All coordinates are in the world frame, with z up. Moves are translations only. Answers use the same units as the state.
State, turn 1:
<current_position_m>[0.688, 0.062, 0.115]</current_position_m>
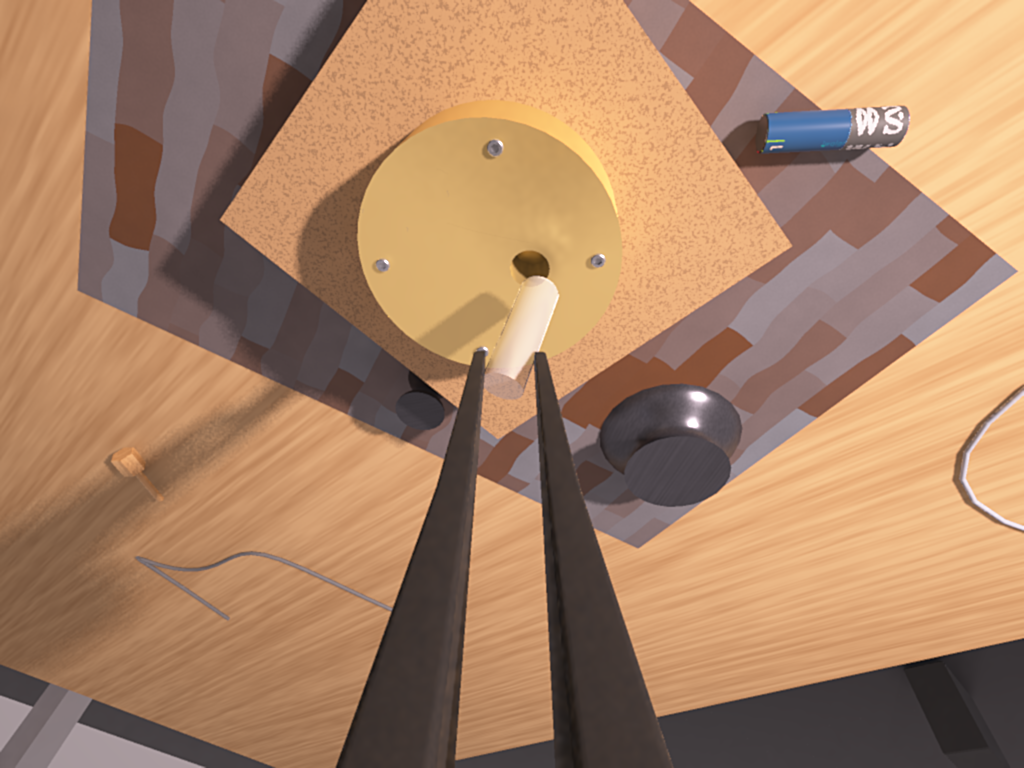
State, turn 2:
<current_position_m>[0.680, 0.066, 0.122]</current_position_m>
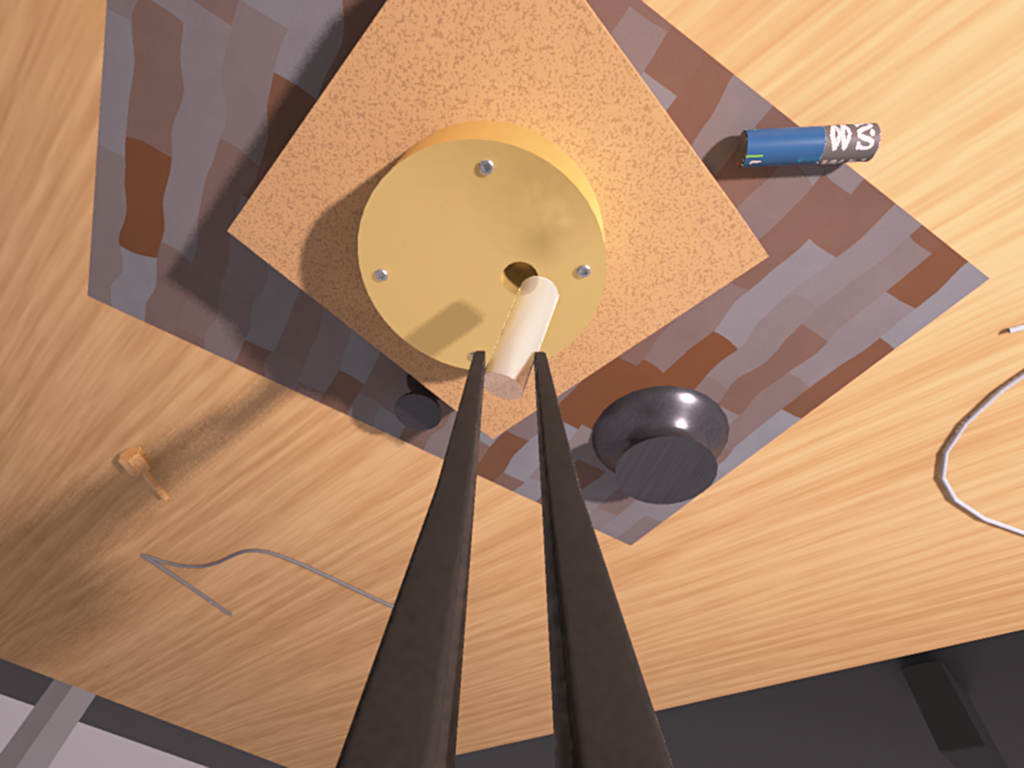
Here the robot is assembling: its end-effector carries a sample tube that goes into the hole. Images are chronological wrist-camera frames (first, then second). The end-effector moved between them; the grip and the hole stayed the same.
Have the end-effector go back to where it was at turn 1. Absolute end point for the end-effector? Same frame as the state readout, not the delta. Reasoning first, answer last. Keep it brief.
Now at [0.680, 0.066, 0.122]
Move by [0.008, -0.004, -0.007]
x: 0.680 + 0.008 = 0.688
y: 0.066 - 0.004 = 0.062
z: 0.122 - 0.007 = 0.115
So: [0.688, 0.062, 0.115]
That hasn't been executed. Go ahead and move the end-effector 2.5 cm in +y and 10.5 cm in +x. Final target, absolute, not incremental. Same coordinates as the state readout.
[0.785, 0.091, 0.122]
